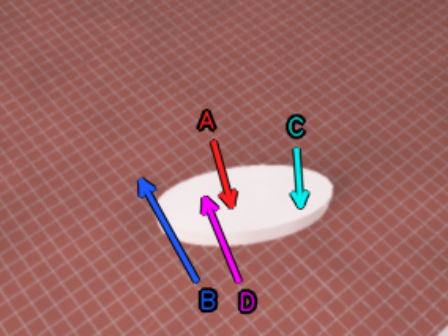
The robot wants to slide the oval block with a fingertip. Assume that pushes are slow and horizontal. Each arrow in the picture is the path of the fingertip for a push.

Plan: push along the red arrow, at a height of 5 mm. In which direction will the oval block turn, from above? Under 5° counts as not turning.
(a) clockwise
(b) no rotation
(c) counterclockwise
c
